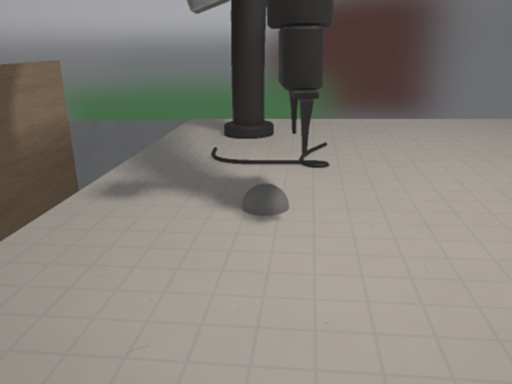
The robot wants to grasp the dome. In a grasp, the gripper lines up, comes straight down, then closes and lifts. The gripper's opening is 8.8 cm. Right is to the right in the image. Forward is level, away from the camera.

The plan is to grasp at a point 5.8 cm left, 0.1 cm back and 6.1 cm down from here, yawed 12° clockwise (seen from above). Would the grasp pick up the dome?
No.
